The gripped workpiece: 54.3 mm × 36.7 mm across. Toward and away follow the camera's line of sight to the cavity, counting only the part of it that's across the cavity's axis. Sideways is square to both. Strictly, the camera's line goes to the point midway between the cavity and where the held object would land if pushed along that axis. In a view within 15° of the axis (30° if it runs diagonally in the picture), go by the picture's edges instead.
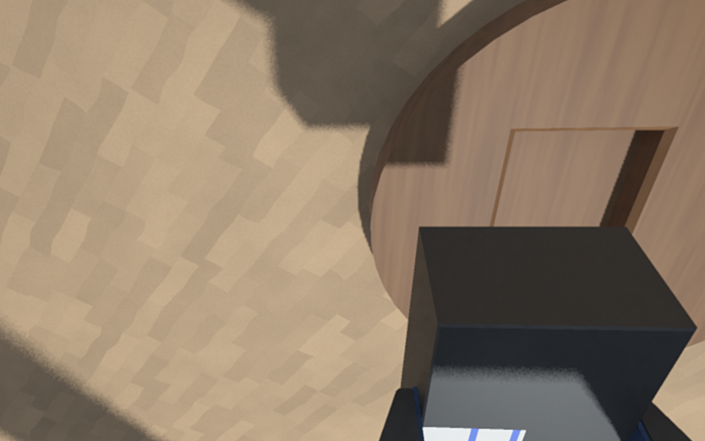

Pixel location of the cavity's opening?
[564, 217]
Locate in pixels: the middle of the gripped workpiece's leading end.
[494, 325]
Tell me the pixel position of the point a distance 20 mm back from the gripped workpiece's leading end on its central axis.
[519, 408]
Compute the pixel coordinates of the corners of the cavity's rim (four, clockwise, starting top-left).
[516, 134], [668, 133], [604, 285], [482, 284]
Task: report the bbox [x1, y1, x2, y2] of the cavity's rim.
[482, 133, 668, 285]
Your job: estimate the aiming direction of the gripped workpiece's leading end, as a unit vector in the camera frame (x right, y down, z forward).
[0.06, -0.60, 0.79]
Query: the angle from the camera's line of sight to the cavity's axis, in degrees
42°
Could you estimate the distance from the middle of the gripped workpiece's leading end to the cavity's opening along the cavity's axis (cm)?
5.77 cm
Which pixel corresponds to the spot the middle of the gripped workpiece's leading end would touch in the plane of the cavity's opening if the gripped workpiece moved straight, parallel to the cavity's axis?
[449, 179]
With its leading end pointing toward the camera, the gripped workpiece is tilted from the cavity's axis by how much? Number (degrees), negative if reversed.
0
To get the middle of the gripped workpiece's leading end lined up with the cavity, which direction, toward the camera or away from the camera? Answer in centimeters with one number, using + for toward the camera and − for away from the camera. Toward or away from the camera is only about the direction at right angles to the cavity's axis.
-3.06
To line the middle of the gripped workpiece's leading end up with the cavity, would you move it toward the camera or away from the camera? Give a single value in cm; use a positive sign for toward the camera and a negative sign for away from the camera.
-3.06
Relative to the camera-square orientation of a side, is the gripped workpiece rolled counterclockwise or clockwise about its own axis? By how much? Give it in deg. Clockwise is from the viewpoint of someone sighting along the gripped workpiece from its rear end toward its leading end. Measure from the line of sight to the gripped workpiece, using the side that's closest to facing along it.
clockwise, 21°
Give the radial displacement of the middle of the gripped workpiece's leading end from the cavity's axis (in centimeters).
4.01 cm
